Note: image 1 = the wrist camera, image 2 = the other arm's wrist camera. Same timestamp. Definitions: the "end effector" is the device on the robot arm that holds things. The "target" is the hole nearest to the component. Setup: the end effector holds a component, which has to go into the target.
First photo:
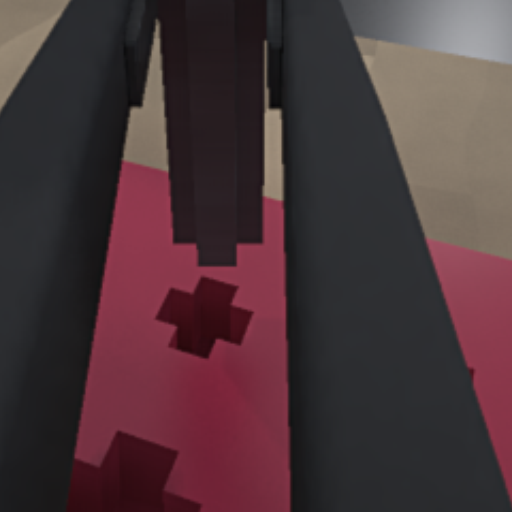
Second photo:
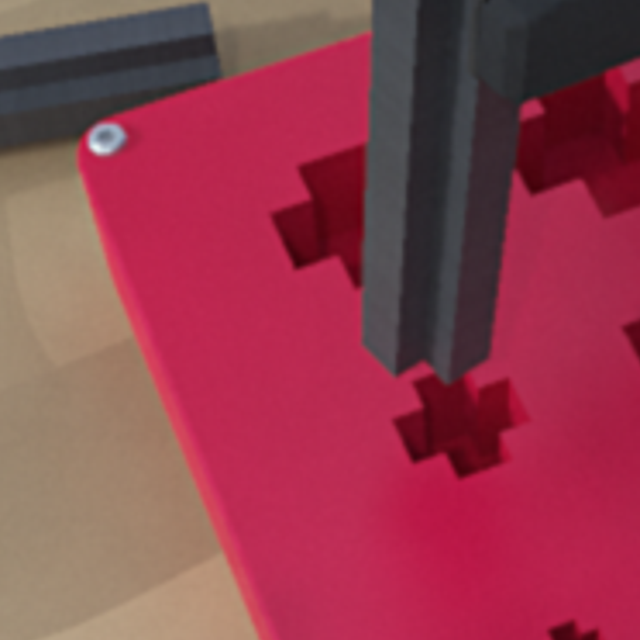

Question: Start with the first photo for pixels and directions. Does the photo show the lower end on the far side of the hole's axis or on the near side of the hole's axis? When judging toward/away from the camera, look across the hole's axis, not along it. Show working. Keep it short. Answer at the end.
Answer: The first photo: lower end at (218, 228), hole at (204, 315)
The second photo: lower end at (427, 330), hole at (461, 420)
Let g be the gap along the axis, d the offset away from the first photo's camera, and s the offset to the right in the first photo
s ≈ 2.5 mm
In the first photo it looks 14.8 mm out along the axis: 0.64 g + 0.77 d - 0.01 s = 14.8
In the second photo it looks 11.5 mm out along the axis: 0.57 g - 0.52 d + 0.64 s = 11.5
Solving: g = 19.9 mm, d = 2.7 mm
Final answer: far side

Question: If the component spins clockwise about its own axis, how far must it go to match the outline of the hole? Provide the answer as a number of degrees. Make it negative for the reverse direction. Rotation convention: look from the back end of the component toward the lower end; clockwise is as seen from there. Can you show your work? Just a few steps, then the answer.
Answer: Across its lower end, its midline runs from (174, 228) to (263, 228)
Matched to the hole, that would run from (178, 217) to (260, 240)
So it's rolled about 18° counterclockwise
Final answer: 18

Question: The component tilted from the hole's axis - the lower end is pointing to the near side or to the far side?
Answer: far side
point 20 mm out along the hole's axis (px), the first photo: (205, 238)
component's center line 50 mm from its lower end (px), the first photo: (213, 17)
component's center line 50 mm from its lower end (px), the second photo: (453, 19)
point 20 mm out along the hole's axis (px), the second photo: (456, 330)
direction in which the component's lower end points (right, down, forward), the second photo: [-0.06, 0.47, 0.88]
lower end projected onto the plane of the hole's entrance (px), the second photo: (434, 420)
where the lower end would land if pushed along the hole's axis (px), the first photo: (217, 304)

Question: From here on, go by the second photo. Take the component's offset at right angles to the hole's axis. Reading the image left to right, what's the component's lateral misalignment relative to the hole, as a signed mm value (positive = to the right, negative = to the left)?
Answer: -3.7 mm

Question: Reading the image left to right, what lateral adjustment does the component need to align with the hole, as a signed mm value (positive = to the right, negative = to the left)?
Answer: +3.7 mm
